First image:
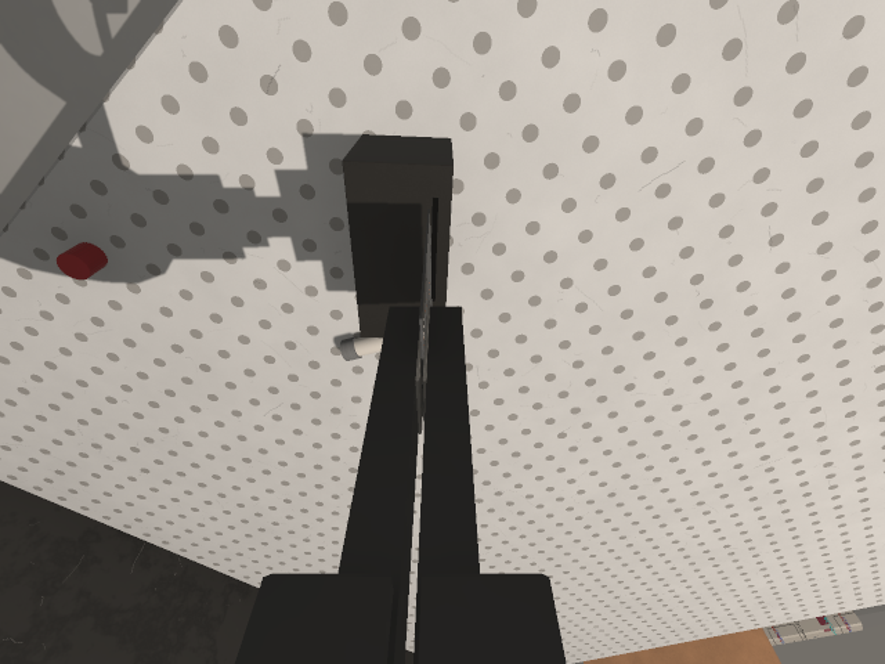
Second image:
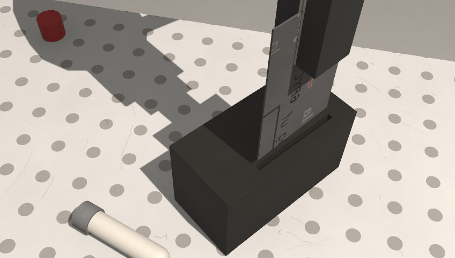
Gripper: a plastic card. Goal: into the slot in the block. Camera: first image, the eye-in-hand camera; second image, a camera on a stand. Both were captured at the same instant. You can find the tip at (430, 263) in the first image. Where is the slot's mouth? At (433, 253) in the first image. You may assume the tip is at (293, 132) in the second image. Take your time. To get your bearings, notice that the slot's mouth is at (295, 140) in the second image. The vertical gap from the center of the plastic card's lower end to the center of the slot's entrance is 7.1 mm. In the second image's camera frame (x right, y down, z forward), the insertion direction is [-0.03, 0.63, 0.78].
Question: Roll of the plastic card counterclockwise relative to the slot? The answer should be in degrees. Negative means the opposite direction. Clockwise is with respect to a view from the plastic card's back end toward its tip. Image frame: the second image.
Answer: 2
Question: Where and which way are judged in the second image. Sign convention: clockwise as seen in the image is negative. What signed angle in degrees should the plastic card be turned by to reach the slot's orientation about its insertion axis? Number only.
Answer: -2
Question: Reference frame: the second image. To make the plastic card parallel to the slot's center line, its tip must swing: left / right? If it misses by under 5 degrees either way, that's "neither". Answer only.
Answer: neither
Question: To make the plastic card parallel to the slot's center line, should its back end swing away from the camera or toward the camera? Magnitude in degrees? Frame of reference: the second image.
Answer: 0 degrees
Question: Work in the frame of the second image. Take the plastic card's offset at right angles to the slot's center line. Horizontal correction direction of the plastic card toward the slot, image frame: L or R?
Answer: R
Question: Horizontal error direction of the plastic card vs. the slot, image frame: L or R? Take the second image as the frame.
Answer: L
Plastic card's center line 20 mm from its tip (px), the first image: (429, 283)
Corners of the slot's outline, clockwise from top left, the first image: (431, 197), (438, 197), (435, 301), (429, 301)
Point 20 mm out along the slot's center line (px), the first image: (432, 273)
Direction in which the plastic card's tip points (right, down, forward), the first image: [0.00, -0.60, 0.80]
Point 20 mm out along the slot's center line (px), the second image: (300, 117)
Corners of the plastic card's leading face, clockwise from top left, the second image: (258, 158), (323, 107), (325, 108), (259, 159)
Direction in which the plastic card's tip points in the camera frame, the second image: [-0.03, 0.63, 0.78]
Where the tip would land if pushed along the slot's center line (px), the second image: (291, 140)
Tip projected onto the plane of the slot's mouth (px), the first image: (430, 256)
